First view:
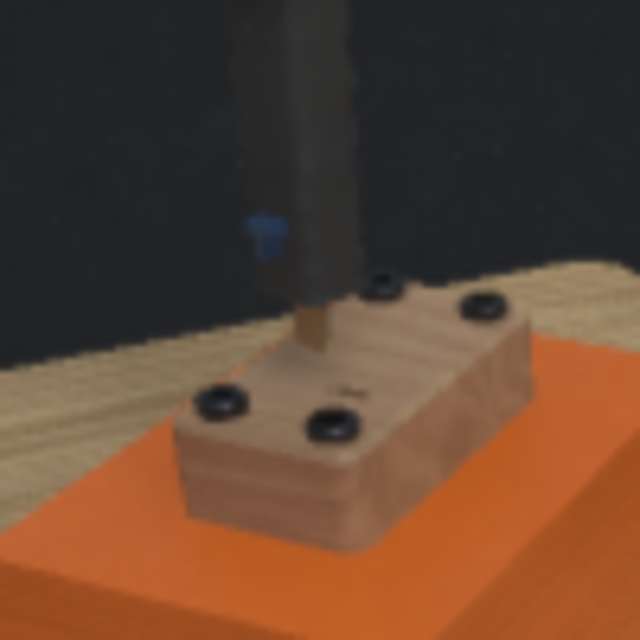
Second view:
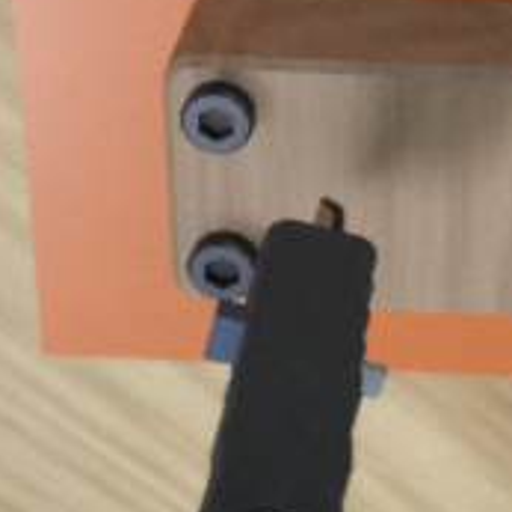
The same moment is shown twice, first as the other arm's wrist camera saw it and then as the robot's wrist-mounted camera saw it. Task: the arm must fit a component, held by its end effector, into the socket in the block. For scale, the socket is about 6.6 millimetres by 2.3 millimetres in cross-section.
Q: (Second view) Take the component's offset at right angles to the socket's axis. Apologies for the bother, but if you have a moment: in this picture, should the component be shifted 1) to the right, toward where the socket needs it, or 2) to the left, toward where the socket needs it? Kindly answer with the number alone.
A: 1

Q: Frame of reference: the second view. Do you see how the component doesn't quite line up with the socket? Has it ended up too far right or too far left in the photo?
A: It's ended up too far left.

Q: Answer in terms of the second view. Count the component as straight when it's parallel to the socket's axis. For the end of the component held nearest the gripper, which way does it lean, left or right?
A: right

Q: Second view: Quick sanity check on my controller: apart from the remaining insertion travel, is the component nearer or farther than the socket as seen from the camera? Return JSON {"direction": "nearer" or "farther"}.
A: {"direction": "nearer"}

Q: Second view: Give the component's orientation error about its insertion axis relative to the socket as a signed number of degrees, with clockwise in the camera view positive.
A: 15°

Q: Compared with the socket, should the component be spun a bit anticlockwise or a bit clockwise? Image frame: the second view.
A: anticlockwise
